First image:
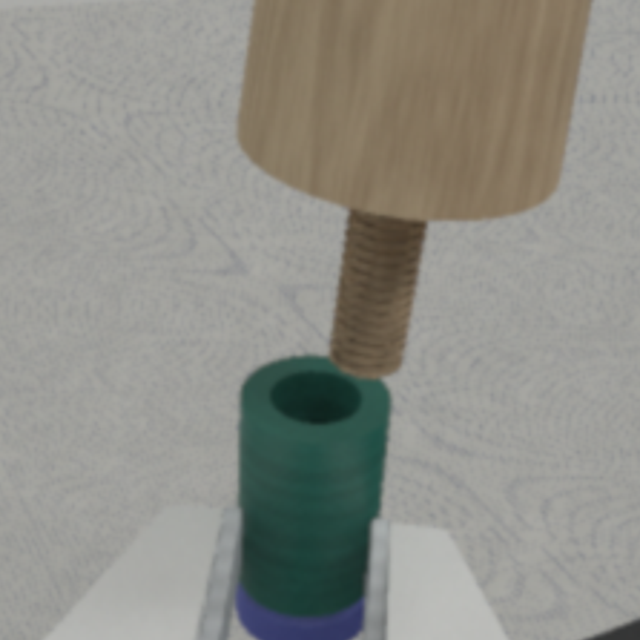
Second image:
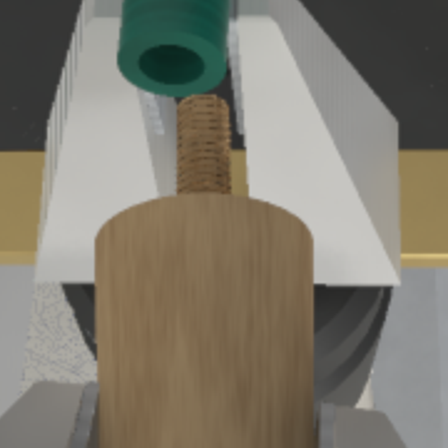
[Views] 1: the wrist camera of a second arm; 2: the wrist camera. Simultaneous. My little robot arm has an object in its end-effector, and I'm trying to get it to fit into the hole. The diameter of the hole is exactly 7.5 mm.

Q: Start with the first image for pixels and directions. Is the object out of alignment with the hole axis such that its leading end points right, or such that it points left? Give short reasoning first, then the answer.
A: Leading end at (365, 358)
20 mm back along its center line: (404, 114)
If it were straight, that would be at (387, 114)
The difference has a component of 17.6 px right
At about 14.58 px/mm, that's 17.6 / 14.58 = 1.2 mm
Its tail end leans asin(1.2 / 20) = 3° that way, so its leading end points left
Final answer: left

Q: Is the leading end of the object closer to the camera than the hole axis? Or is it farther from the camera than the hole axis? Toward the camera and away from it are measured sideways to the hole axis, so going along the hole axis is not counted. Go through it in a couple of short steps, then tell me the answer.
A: The first image: leading end at (365, 358), hole at (316, 396)
The second image: leading end at (202, 108), hole at (171, 65)
Let g be the gap along the axis, d the offset away from the first image's camera, and s the offset to the right in the first image
s ≈ 3.6 mm
In the first image it looks 3.2 mm out along the axis: 0.82 g + 0.57 d - 0.01 s = 3.2
In the second image it looks 4.4 mm out along the axis: 0.81 g - 0.58 d - 0.1 s = 4.4
Solving: g = 4.9 mm, d = -1.4 mm
Final answer: closer

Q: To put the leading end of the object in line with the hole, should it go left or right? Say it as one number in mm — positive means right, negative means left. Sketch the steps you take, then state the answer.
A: Leading end at (365, 358), hole at (316, 396)
Gap along the axis ≈ 4.9 mm
Pushed straight in, it lands at (360, 409)
Its miss has a component of 45.4 px right
Scale that way ≈ 12.48 px/mm
Offset = 45.4 / 12.48 = 3.6 mm
Final answer: -3.6

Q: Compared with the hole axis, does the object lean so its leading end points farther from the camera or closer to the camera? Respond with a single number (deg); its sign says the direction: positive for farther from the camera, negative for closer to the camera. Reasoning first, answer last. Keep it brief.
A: If it were straight, the object would be seen about 57° from end-on
It's seen about 58° from end-on
Its tail end leans 58 - 57 = 1° farther from the camera, so its leading end points closer to the camera
Final answer: -1

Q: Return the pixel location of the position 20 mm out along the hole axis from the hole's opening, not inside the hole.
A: (330, 168)

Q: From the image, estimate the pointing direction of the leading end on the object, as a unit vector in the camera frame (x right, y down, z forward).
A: [-0.14, 0.83, 0.53]

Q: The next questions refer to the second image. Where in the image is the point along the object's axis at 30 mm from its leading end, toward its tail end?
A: (205, 360)

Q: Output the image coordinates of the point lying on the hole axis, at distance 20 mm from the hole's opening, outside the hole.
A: (159, 223)

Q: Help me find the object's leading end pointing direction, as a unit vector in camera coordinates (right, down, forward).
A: [-0.02, -0.91, 0.42]

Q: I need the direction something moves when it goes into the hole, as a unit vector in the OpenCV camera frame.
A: [0.04, -0.91, 0.40]

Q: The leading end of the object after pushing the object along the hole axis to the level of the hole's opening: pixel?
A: (205, 72)

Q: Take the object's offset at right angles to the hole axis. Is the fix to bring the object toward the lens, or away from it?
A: Toward the lens, 0.8 mm.
